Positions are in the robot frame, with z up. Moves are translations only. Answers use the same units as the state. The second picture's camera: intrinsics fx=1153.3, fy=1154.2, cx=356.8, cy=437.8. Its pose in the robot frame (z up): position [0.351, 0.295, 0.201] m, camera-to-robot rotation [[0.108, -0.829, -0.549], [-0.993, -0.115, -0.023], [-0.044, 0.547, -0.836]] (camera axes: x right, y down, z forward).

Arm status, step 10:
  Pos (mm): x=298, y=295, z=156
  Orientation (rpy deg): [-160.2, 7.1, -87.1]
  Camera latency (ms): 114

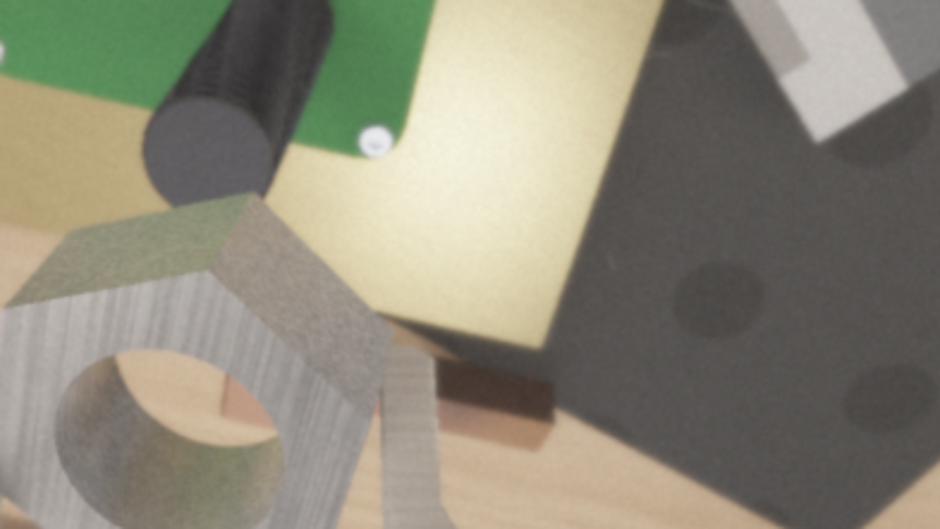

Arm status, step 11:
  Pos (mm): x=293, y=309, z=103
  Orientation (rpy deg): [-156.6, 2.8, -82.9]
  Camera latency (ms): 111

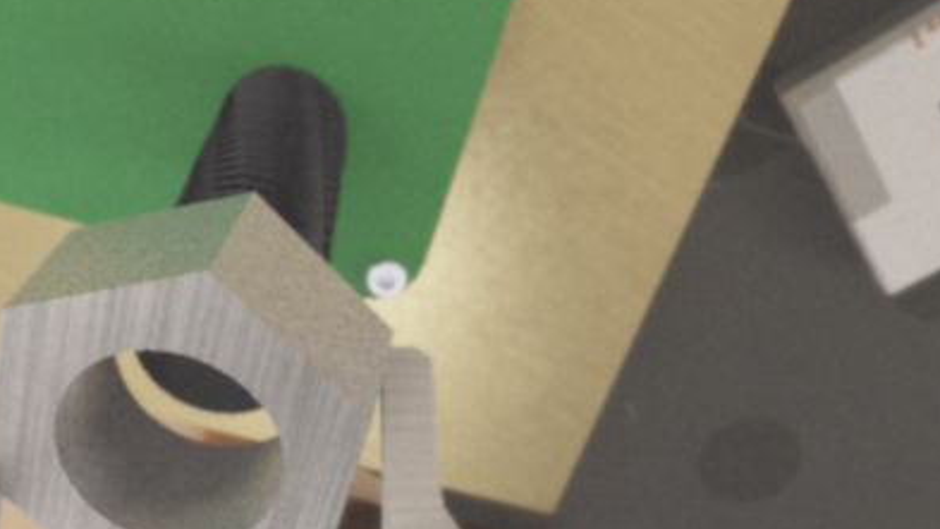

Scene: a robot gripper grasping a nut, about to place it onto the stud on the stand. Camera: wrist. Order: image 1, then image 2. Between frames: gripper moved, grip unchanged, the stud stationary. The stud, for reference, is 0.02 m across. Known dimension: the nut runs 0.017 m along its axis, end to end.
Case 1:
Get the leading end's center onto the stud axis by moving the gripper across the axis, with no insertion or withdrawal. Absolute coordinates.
x=293, y=309, z=103
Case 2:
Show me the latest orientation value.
[-156.6, 2.8, -82.9]
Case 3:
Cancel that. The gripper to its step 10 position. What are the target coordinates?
x=298, y=295, z=156
